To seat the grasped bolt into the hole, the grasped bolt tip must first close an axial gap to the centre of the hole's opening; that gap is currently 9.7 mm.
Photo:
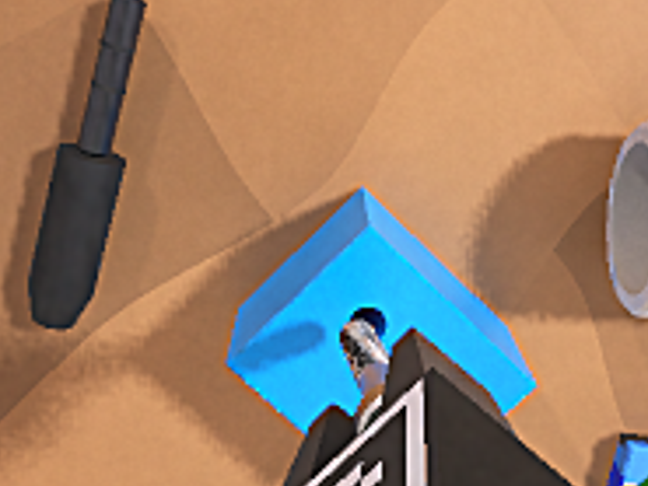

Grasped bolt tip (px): (357, 336)
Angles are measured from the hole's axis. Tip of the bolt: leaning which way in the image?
Left
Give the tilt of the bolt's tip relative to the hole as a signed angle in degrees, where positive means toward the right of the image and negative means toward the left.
-6°
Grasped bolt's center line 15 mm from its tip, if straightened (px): (360, 374)
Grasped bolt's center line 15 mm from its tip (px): (370, 364)
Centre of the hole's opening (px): (367, 324)
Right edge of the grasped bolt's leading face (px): (374, 334)
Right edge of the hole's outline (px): (386, 322)
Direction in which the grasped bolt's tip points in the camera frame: [-0.11, -0.16, 0.98]
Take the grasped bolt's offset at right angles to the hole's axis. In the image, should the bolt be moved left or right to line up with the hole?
Right
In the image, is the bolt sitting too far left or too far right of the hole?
Left
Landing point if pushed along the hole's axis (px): (355, 315)
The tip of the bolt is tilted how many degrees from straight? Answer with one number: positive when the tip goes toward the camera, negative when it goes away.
-5°
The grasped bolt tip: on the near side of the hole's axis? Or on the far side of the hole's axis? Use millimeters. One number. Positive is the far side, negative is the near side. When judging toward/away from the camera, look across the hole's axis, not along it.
-1.9
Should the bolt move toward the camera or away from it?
away
